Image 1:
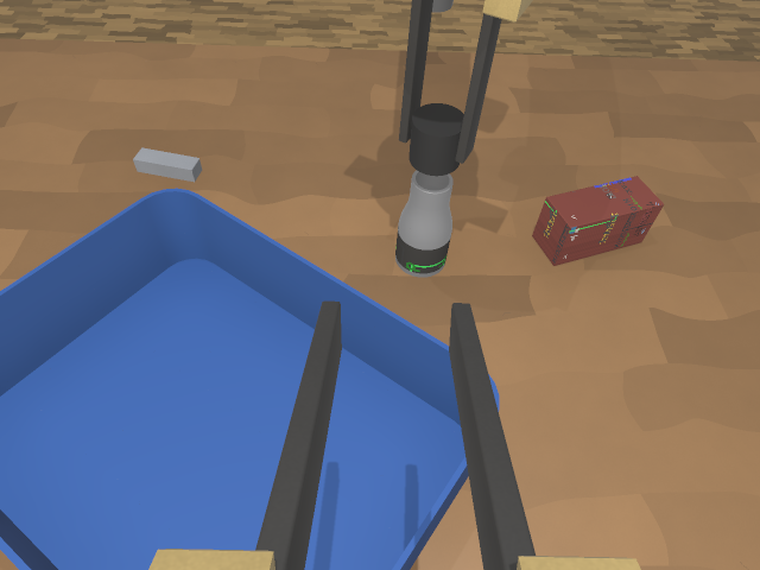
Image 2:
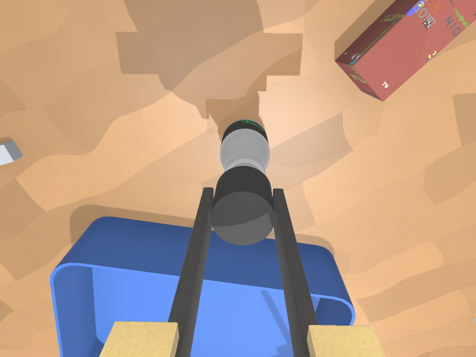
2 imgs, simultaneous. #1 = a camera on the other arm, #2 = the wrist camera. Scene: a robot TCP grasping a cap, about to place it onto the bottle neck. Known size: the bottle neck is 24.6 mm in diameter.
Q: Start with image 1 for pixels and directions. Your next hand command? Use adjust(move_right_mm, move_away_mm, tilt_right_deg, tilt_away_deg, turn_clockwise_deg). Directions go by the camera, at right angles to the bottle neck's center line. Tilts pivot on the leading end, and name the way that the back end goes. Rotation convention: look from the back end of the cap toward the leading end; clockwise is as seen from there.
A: adjust(0.7, -0.2, 1, 2, 0)
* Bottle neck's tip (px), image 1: (432, 179)
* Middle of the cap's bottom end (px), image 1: (434, 159)
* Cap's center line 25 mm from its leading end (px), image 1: (439, 122)
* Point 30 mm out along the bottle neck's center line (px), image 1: (439, 136)
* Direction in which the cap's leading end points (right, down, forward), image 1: [-0.03, 0.61, 0.79]
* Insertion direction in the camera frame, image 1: [-0.06, 0.63, 0.78]
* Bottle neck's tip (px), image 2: (244, 178)
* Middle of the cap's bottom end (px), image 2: (243, 190)
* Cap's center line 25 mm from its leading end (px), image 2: (242, 217)
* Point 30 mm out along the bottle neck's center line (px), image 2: (244, 205)
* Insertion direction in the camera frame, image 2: [0.02, -0.42, 0.91]
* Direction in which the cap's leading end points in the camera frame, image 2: [0.03, -0.45, 0.89]
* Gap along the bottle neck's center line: 14.5 mm
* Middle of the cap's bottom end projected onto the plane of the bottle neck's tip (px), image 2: (243, 178)
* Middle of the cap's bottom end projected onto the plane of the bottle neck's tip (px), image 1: (431, 178)
